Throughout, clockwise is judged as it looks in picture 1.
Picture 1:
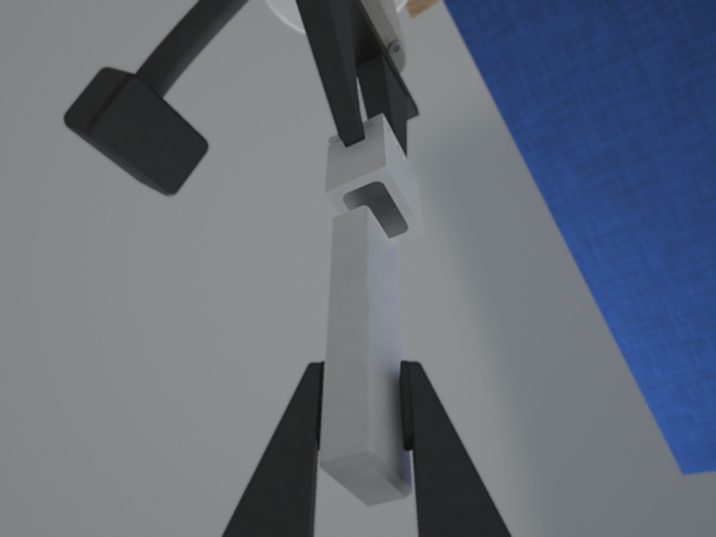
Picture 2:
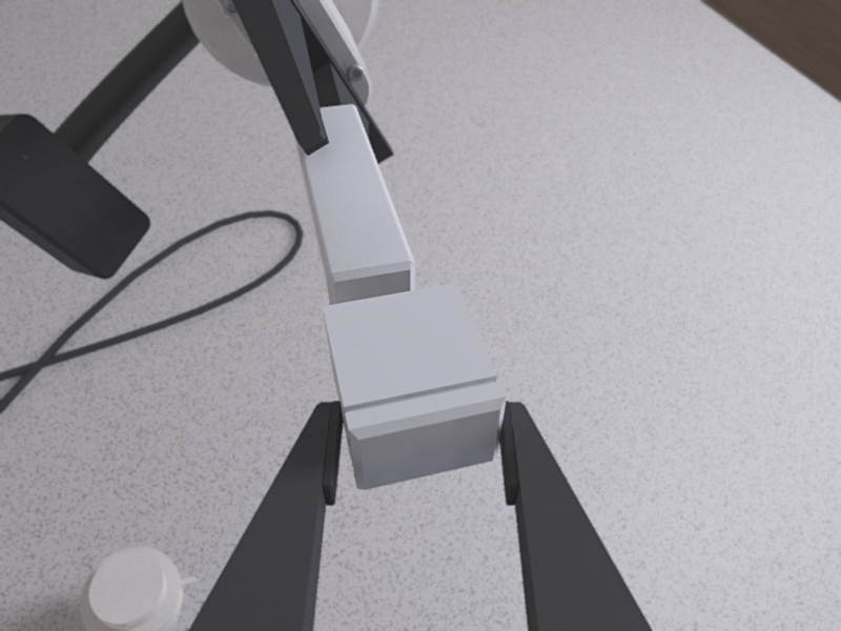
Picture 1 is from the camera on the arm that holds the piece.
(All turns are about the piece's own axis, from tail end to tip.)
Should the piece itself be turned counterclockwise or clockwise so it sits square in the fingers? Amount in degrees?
27° clockwise

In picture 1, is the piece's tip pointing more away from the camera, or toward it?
away
